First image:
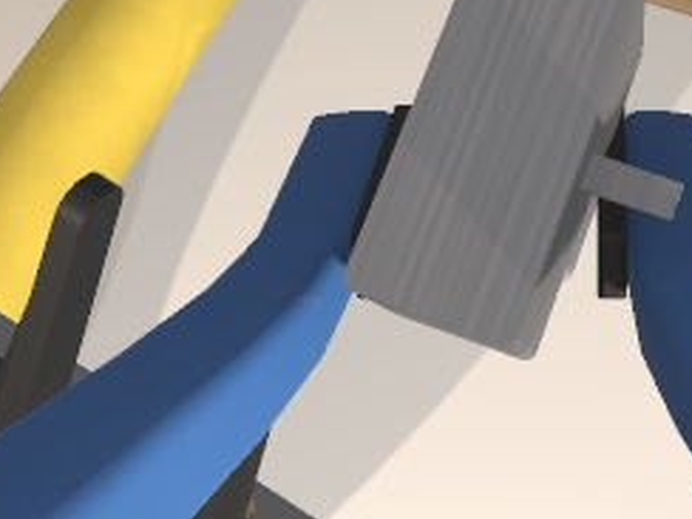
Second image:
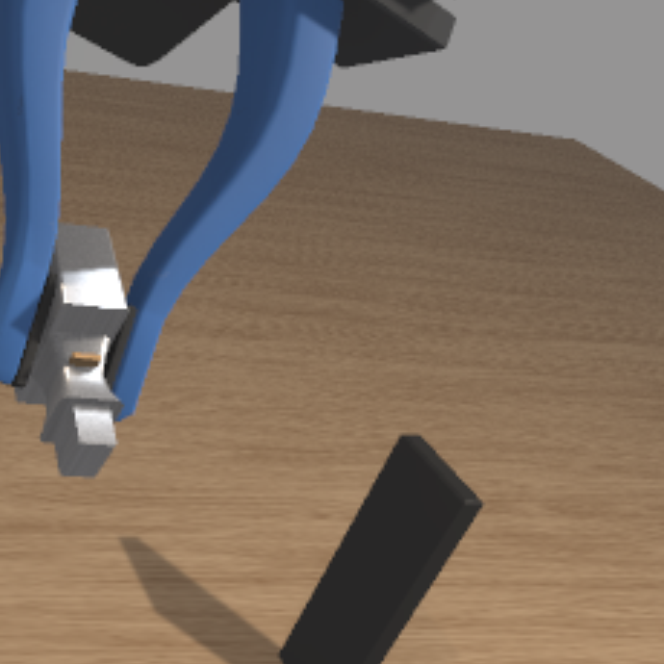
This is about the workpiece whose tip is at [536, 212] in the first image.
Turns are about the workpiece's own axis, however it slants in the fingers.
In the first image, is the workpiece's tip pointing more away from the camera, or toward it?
away
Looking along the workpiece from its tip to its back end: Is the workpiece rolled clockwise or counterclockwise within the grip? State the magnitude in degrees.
19° counterclockwise
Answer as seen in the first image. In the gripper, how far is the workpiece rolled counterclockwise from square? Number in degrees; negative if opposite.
-19
